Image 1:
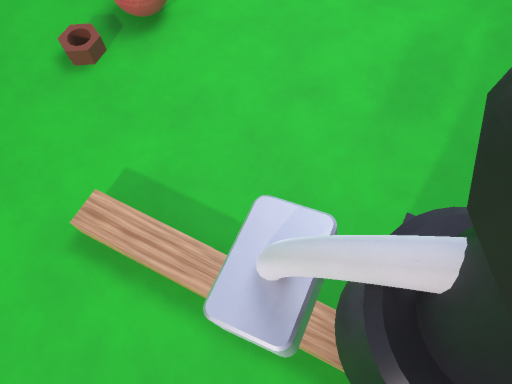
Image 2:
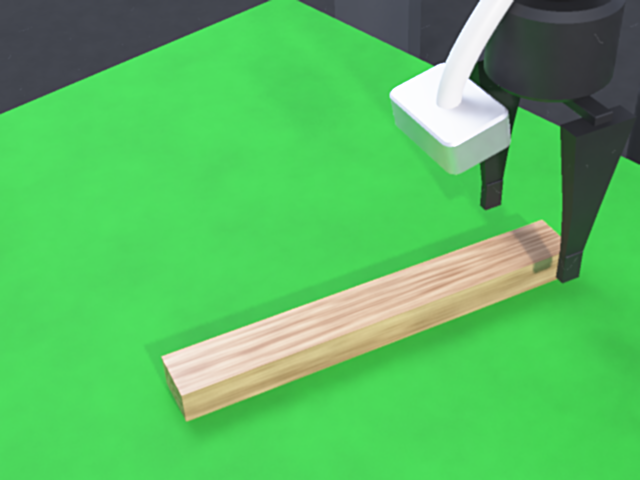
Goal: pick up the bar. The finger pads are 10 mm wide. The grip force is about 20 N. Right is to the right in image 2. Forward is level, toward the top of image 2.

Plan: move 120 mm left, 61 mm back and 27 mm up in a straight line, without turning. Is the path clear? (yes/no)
yes
